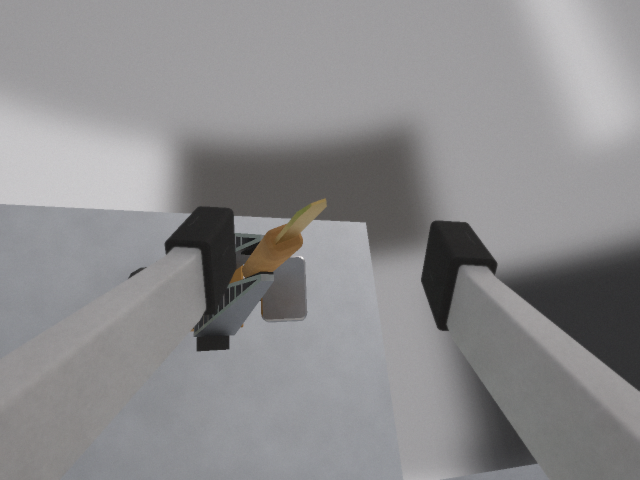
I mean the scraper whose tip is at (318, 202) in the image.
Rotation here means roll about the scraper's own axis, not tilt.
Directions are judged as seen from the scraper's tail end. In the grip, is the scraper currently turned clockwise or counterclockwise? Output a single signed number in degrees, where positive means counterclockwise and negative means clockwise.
-22.6
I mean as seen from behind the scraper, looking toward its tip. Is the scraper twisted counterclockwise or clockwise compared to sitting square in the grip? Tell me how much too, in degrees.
22.6 degrees clockwise
